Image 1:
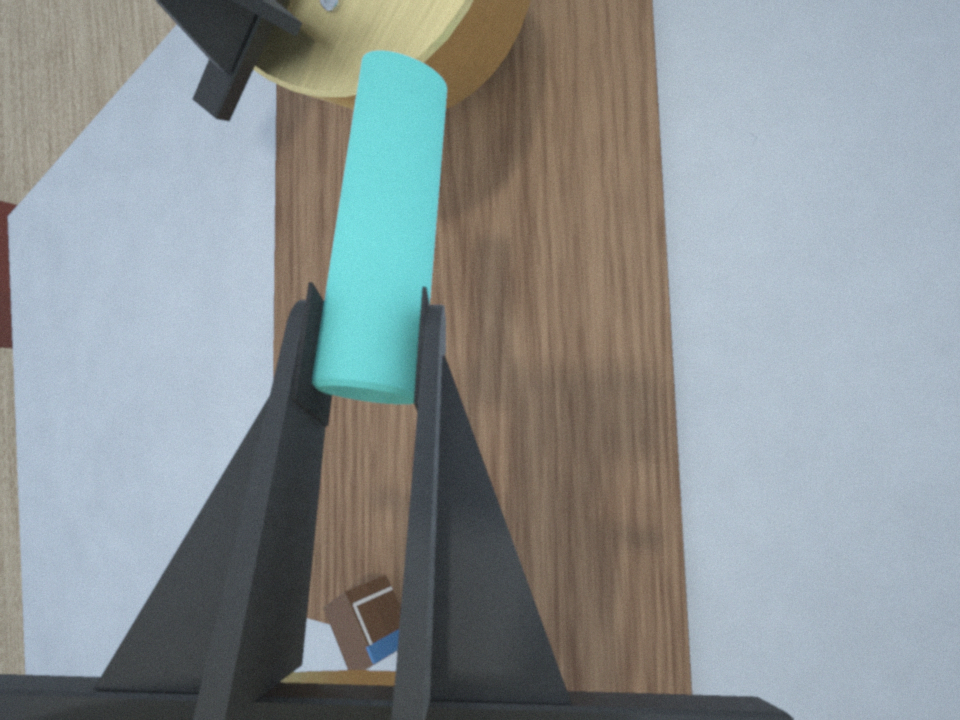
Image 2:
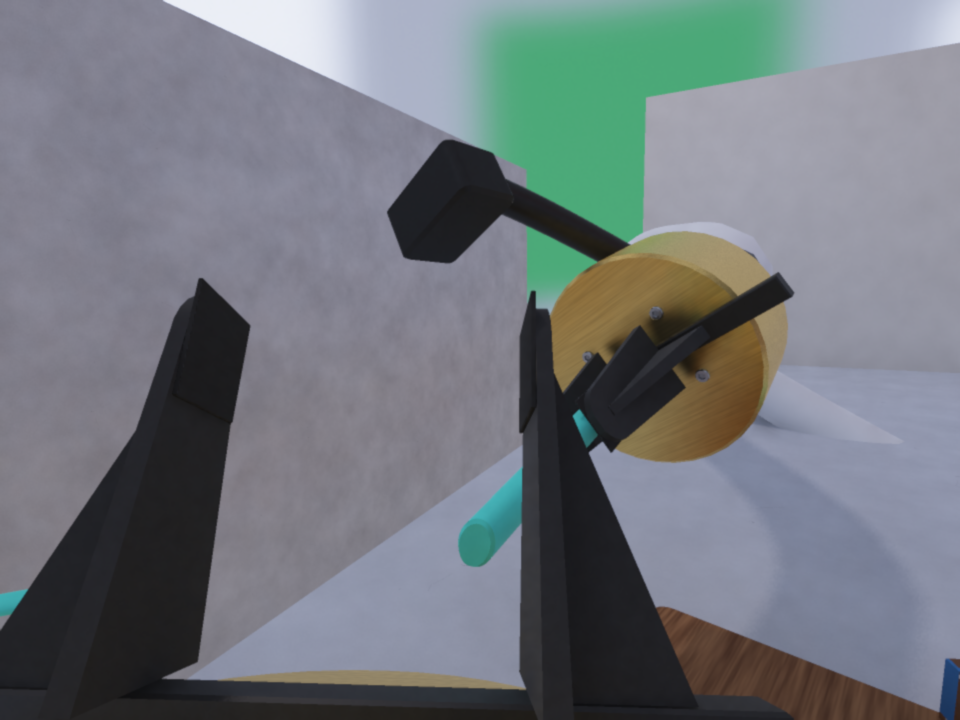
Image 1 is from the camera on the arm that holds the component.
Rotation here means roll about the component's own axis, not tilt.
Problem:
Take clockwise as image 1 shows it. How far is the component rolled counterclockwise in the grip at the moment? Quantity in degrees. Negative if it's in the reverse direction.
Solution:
-24
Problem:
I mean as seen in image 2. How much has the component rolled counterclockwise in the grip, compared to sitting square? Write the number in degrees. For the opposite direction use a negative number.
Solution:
24
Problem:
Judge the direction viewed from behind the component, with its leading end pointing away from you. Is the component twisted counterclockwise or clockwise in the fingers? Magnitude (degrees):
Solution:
clockwise, 24 degrees
